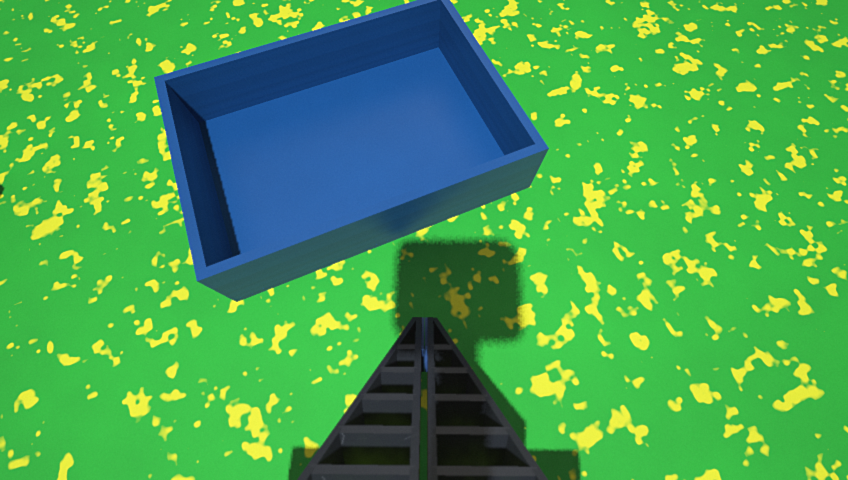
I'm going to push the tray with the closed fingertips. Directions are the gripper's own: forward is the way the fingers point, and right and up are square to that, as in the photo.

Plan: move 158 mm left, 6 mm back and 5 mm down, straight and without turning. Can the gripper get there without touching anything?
Yes

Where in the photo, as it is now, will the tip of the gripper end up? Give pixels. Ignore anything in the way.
[6, 345]

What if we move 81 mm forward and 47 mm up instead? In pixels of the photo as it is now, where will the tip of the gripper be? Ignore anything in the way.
[426, 142]
